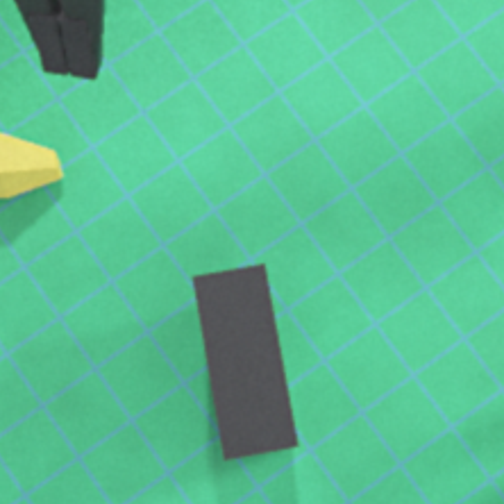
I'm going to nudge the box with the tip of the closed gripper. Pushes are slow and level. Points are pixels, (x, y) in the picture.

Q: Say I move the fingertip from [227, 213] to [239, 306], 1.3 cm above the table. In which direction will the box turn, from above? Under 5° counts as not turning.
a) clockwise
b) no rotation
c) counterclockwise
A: b
